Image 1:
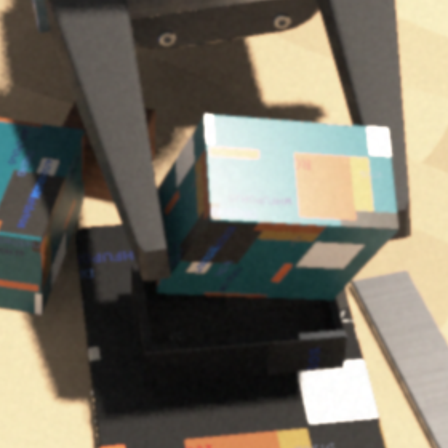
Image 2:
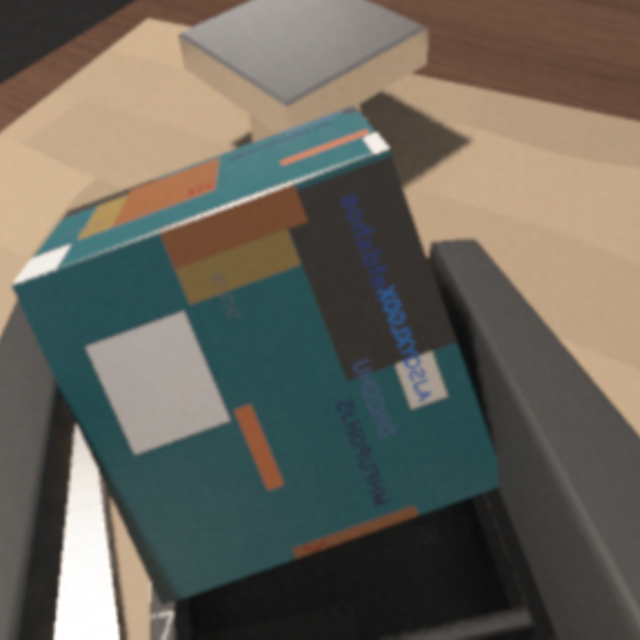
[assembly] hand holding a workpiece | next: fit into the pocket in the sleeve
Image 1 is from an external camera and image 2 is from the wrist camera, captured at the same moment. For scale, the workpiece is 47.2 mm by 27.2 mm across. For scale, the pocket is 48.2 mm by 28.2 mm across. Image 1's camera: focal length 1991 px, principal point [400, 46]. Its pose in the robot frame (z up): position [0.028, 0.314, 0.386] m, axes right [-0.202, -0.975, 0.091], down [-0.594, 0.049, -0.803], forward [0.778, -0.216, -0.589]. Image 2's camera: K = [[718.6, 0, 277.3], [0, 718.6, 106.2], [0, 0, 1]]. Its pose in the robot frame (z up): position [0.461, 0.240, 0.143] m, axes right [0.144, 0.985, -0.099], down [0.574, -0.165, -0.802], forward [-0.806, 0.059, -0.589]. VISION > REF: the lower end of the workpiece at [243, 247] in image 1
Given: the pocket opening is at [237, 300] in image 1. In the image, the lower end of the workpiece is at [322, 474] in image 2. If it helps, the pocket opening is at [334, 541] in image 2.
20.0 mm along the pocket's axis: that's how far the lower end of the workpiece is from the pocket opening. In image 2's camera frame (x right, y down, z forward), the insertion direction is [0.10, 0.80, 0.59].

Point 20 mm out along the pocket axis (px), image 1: [241, 244]
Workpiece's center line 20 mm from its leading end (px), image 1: [267, 217]
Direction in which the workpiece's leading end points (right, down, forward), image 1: [-0.36, 0.46, 0.81]
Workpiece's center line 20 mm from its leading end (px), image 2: [275, 358]
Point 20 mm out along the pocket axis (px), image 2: [326, 480]
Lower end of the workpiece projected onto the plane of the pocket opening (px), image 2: [329, 535]
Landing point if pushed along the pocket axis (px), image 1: [240, 303]
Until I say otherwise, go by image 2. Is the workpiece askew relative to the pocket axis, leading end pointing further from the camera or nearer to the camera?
Nearer
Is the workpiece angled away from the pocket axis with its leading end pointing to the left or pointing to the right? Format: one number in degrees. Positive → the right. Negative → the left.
13
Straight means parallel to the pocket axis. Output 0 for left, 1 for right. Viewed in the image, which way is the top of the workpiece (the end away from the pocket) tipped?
0
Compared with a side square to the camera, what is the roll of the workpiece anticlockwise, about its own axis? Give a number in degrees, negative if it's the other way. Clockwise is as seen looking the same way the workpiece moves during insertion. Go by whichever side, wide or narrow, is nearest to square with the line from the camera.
-9
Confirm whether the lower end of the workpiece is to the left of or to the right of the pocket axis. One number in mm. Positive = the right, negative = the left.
-0.6
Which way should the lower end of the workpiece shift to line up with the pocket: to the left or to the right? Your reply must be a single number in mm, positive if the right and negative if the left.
0.6
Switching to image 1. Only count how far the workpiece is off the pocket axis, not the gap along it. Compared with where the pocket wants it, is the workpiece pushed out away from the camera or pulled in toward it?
Pulled in
